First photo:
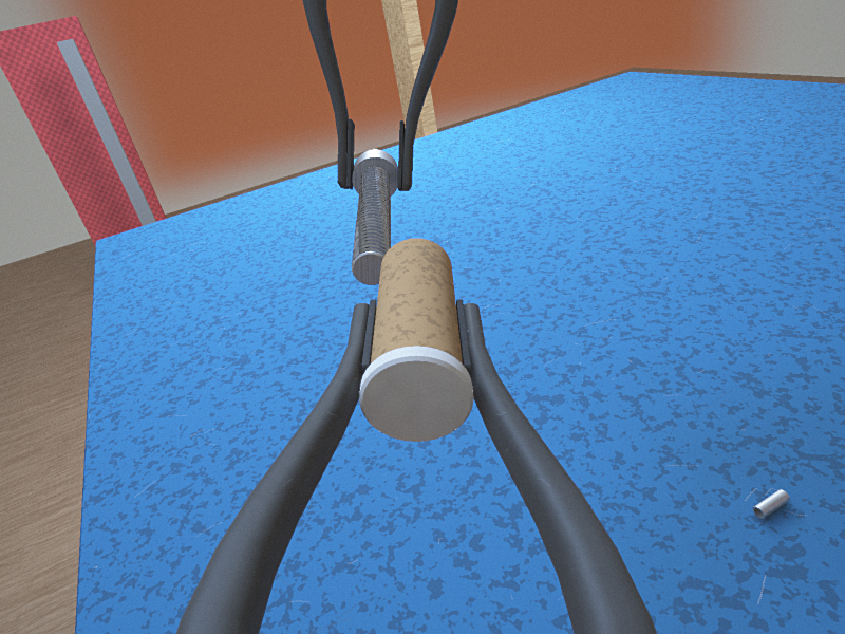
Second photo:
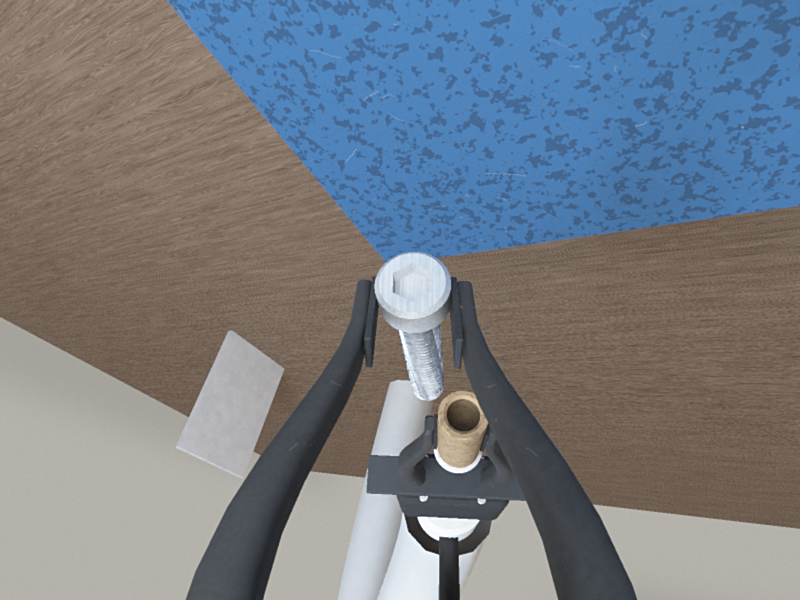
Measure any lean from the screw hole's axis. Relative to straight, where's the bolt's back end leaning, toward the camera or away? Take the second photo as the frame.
It's leaning toward the camera.
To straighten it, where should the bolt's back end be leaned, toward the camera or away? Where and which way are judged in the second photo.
It should be leaned away from the camera.
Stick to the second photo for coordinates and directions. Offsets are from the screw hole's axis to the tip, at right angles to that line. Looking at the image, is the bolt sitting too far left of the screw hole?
Yes
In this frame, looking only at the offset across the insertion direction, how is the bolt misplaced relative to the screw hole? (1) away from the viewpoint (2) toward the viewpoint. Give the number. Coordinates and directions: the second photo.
1
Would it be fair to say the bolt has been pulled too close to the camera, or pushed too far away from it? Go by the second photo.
pushed
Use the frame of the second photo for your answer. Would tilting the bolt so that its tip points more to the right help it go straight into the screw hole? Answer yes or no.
no
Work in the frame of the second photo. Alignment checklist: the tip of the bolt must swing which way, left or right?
left
